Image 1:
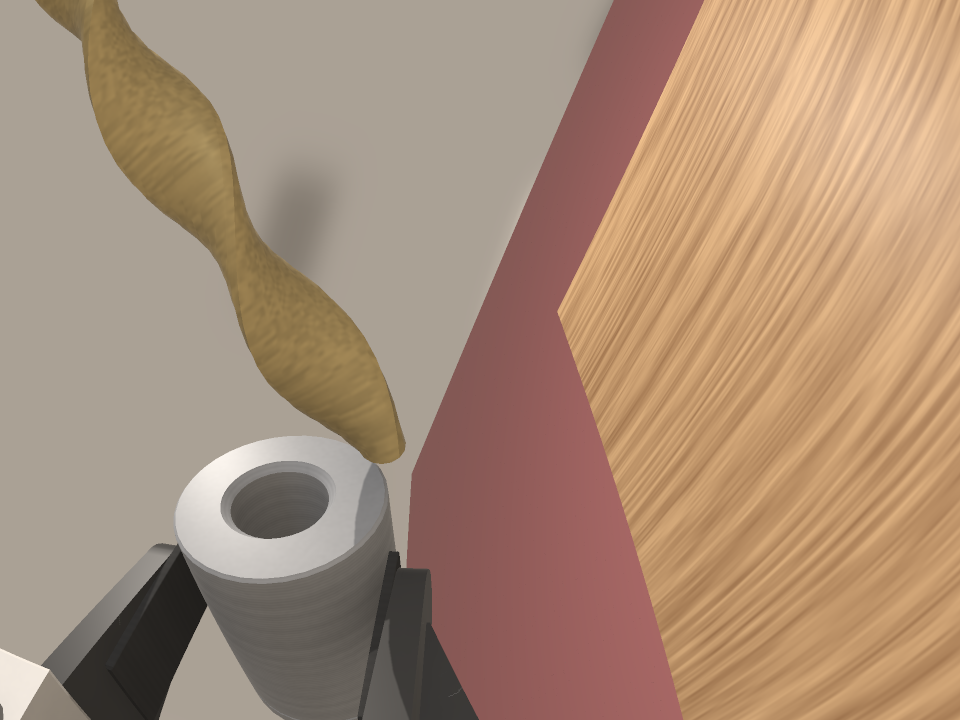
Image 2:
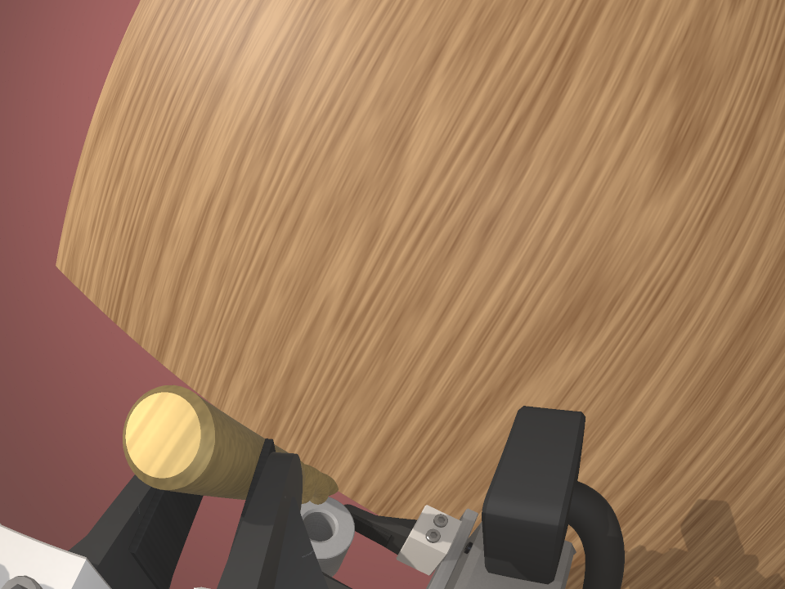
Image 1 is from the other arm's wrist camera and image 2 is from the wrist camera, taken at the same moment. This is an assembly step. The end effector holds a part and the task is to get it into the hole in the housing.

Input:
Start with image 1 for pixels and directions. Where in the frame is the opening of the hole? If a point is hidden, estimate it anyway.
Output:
(277, 496)
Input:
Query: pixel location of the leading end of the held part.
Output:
(380, 443)
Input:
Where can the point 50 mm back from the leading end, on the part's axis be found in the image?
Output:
(142, 97)
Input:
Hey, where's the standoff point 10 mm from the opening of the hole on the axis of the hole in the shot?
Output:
(260, 429)
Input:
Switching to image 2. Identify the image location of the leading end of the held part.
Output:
(323, 489)
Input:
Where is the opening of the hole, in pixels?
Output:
(319, 525)
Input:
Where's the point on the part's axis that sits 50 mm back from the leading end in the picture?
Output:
(299, 482)
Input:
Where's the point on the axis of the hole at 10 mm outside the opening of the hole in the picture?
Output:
(322, 515)
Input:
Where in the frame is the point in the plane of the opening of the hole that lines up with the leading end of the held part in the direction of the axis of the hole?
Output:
(322, 494)
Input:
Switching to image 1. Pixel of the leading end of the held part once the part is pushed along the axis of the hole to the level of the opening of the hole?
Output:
(383, 469)
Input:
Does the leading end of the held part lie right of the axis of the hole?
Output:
yes
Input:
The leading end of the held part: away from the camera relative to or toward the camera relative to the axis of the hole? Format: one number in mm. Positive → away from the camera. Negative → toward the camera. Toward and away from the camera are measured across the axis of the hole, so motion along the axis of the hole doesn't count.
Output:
2
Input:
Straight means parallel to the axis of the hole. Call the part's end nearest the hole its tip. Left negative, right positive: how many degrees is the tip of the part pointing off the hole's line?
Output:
28°
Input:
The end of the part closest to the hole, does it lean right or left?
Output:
It leans right.
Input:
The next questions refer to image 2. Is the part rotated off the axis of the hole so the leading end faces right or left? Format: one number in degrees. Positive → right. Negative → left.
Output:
8
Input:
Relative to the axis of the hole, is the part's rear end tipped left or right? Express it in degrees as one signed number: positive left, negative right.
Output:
8
